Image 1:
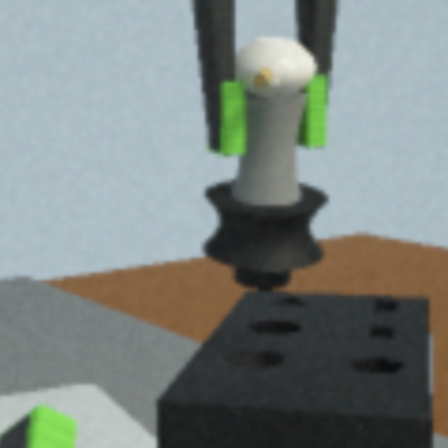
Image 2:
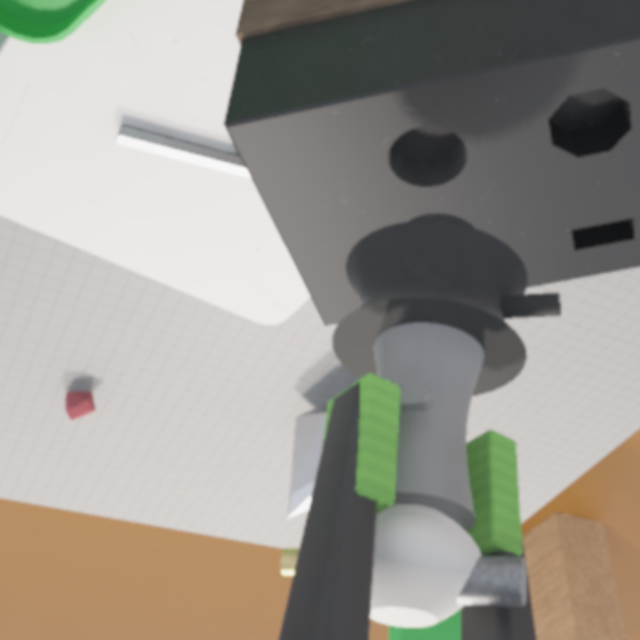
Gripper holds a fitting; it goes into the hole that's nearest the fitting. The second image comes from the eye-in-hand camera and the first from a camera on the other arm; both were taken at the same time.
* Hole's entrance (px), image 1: (255, 358)
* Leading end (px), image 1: (261, 279)
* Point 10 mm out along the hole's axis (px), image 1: (255, 323)
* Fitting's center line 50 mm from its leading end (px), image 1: (270, 101)
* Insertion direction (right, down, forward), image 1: [0.02, 0.99, 0.15]
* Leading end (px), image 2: (440, 239)
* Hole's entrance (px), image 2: (427, 157)
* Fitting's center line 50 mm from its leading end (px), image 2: (414, 503)
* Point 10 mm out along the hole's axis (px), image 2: (430, 189)
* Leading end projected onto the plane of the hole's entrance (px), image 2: (434, 162)
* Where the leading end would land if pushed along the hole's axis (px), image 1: (262, 358)
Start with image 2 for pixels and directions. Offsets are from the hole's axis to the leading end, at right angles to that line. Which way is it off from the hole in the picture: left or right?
Right
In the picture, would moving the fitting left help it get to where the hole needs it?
Yes
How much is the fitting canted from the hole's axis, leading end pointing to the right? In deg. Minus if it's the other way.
+8.2
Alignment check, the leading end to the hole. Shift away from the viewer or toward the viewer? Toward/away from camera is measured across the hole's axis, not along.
Toward
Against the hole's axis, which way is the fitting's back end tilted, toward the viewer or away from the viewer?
Away
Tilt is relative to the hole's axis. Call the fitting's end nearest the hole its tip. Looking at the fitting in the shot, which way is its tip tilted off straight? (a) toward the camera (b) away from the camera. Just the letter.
a
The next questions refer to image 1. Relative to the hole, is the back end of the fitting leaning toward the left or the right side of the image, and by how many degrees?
Toward the right side, 3.1 degrees
